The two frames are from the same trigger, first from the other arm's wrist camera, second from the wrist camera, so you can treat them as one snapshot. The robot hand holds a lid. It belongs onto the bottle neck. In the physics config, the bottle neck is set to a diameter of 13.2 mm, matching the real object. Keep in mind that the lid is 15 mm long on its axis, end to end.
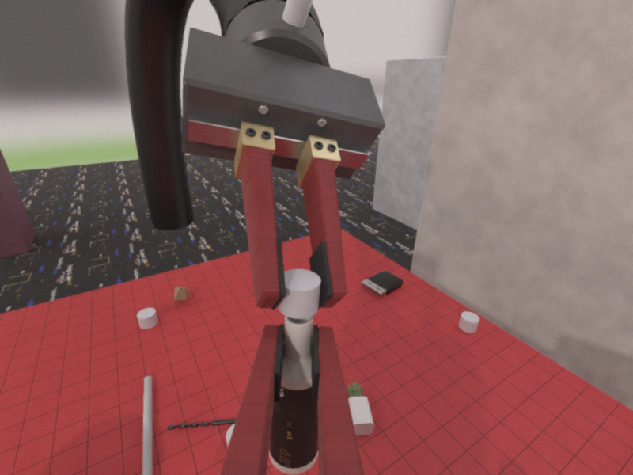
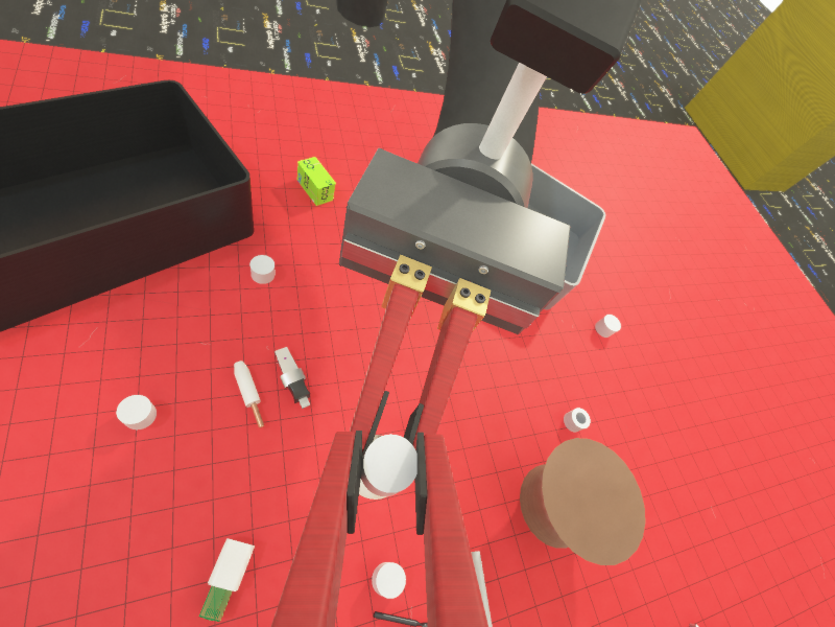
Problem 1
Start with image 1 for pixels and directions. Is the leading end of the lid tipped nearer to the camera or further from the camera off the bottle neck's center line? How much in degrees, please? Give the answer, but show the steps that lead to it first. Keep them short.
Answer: If it were straight, the lid would be seen about 61° from end-on
It's seen about 54° from end-on
Its tail end leans 61 - 54 = 7° nearer to the camera, so its leading end points further from the camera
So: 7 deg further

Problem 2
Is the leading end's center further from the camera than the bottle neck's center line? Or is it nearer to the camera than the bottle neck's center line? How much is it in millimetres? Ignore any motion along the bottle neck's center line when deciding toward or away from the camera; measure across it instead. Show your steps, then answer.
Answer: Leading end at (298, 306), bottle neck at (299, 317)
Gap along the axis ≈ 4.7 mm
Pushed straight on, it lands at (298, 315)
Its miss has a component of 1.8 px further from the camera
Scale that way ≈ 1.13 px/mm
Offset = 1.8 / 1.13 = 1.6 mm
So: 1.6 mm further
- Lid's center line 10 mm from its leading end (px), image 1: (299, 288)
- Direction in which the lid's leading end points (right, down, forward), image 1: [-0.07, 0.92, 0.40]
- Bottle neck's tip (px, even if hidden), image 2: (383, 464)
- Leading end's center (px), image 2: (385, 468)
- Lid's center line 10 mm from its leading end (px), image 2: (389, 464)
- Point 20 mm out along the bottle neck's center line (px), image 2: (390, 462)
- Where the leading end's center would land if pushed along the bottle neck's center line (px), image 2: (383, 469)

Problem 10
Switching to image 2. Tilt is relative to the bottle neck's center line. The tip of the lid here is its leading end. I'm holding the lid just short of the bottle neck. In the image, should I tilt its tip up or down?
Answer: Up
